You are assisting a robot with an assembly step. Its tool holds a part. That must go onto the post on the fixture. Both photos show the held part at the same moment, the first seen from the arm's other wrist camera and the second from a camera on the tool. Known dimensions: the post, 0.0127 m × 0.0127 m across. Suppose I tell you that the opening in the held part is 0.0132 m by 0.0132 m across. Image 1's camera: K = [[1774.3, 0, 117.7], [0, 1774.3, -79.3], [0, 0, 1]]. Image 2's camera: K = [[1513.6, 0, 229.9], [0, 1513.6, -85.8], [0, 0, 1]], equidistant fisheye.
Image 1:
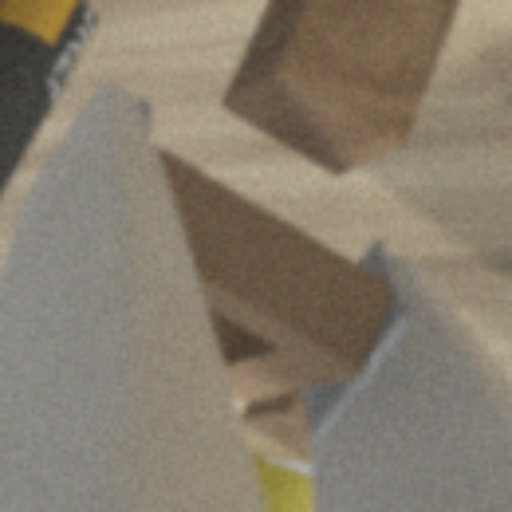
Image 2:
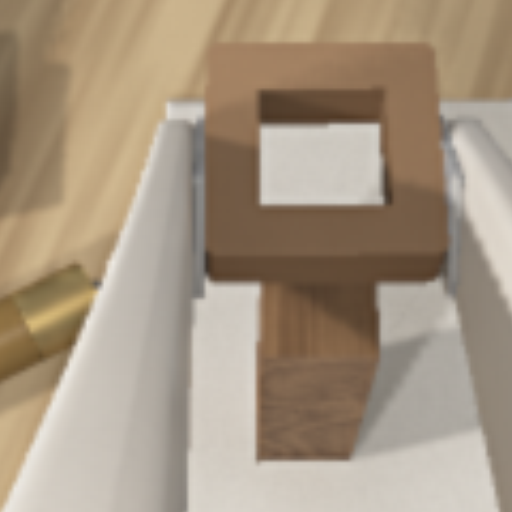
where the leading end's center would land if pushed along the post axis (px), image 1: [261, 153]
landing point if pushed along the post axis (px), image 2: [315, 215]
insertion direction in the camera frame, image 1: [0.41, -0.79, 0.46]
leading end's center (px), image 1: [222, 241]
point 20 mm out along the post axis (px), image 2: [331, 229]

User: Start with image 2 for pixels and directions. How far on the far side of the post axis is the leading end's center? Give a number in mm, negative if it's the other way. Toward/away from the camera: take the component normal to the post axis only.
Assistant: 10

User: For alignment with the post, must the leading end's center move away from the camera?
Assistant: no
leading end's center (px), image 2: [320, 179]
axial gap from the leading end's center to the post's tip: 9 mm
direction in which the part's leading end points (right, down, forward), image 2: [0.00, 0.58, 0.82]
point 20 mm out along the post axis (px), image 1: [221, 330]
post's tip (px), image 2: [320, 302]
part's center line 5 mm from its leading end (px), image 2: [322, 159]
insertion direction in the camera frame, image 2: [0.00, 0.58, 0.82]
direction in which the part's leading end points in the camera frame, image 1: [0.41, -0.79, 0.46]
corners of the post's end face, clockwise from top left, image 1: [219, 106], [279, 69], [404, 145], [336, 176]
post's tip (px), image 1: [309, 125]
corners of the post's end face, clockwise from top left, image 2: [261, 249], [375, 248], [380, 355], [262, 357]
